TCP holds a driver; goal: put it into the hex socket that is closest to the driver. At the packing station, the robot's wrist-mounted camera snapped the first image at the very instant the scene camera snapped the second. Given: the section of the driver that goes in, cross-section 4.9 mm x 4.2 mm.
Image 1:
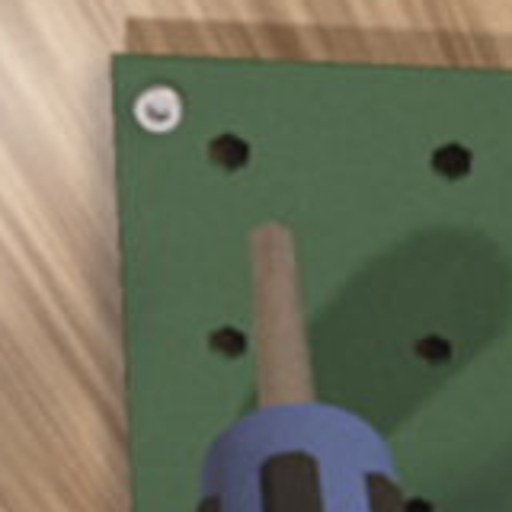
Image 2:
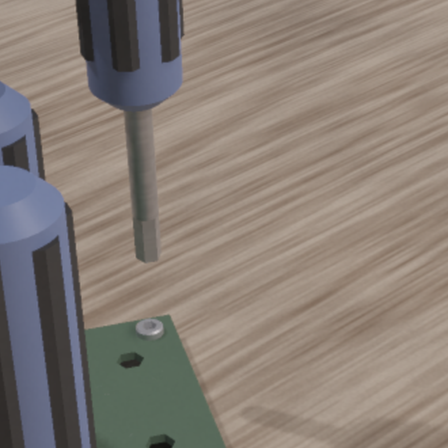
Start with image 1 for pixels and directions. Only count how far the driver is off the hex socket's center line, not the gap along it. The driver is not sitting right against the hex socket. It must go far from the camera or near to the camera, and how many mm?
Far from the camera, by 4.6 mm.
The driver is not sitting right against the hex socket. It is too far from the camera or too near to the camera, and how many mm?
Too near to the camera, by 4.6 mm.
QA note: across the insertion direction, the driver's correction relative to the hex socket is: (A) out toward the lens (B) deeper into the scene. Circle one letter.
B
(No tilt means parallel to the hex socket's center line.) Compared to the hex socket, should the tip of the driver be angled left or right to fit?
Right.
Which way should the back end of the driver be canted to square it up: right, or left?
It should be canted left.
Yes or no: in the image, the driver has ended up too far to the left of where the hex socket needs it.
No
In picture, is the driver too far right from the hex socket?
Yes
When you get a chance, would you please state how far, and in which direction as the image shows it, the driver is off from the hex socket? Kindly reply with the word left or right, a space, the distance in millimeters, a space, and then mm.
right 5.6 mm
